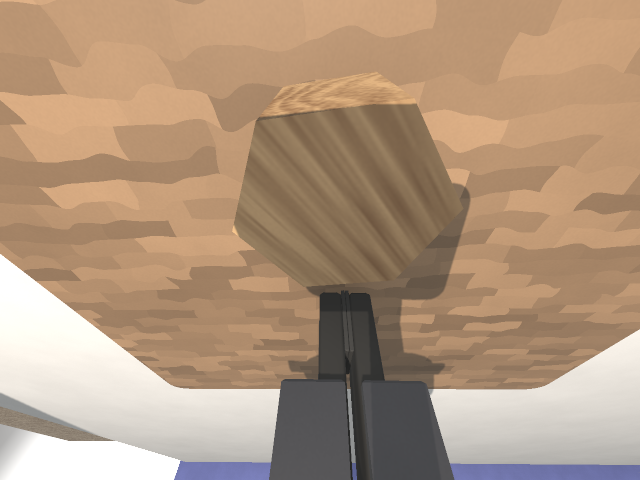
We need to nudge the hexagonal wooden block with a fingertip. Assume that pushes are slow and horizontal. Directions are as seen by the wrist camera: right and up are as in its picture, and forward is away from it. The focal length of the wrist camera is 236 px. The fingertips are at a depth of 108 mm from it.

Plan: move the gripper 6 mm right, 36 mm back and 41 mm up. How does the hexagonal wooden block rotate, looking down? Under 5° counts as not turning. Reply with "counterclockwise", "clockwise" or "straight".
counterclockwise
